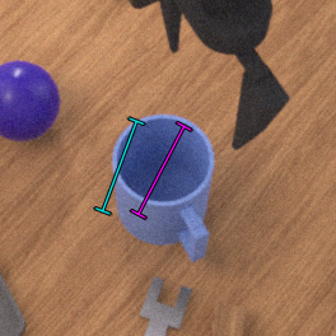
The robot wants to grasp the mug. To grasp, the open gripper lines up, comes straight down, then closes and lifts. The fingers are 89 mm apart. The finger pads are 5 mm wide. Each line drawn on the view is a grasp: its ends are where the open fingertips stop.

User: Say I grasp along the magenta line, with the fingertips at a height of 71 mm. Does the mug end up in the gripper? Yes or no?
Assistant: Yes
